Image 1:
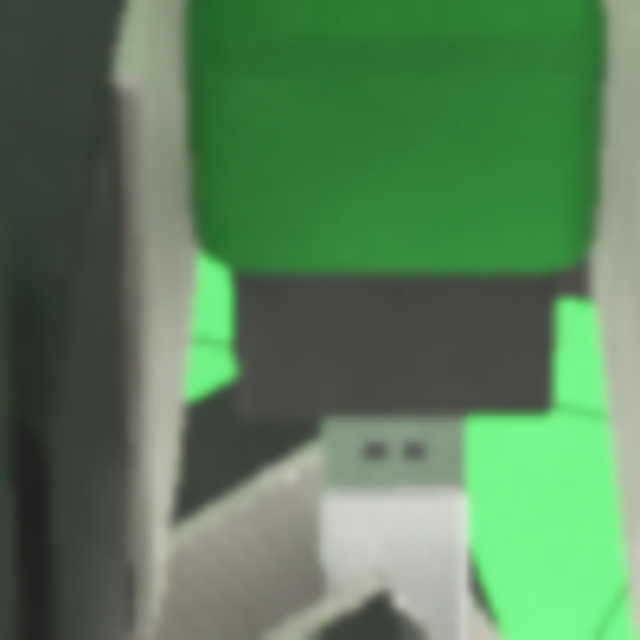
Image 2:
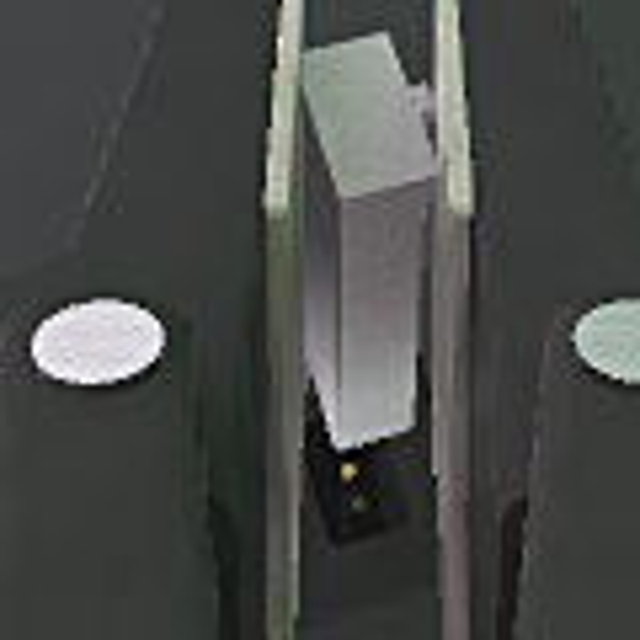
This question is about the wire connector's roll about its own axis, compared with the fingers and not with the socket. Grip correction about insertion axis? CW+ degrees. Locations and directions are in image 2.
+17°
